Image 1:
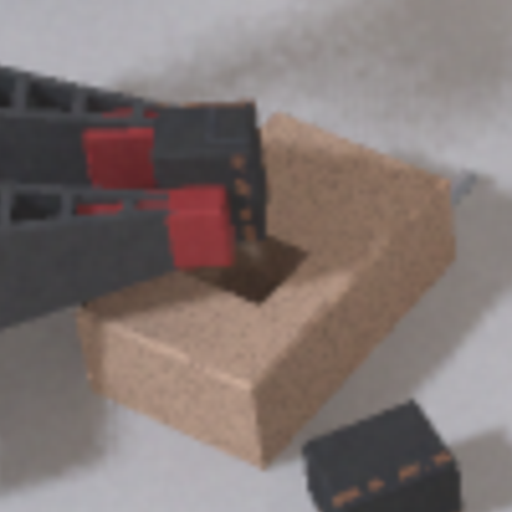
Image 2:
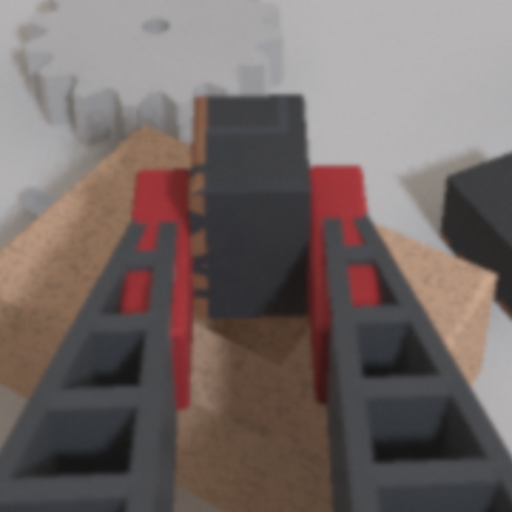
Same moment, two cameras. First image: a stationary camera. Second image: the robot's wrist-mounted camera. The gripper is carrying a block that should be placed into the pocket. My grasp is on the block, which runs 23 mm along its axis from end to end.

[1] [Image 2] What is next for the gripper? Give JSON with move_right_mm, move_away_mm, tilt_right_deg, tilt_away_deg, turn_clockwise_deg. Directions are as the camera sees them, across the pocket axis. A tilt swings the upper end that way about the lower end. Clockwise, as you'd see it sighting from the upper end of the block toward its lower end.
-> {"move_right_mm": 2.5, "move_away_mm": 3.6, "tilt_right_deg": 0, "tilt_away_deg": 0, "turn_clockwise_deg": 34}
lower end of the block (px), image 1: (218, 219)
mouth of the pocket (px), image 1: (242, 261)
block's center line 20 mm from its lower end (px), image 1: (205, 138)
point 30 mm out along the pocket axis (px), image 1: (223, 140)
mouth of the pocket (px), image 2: (269, 292)
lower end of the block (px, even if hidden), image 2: (251, 269)
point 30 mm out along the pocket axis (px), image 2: (269, 126)
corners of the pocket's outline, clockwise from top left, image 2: (259, 226), (354, 269), (280, 366), (179, 316)
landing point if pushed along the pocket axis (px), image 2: (251, 312)
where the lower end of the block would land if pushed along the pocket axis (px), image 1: (223, 252)
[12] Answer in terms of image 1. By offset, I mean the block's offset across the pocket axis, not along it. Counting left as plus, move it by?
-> -3.2 mm
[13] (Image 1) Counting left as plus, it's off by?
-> 3.2 mm
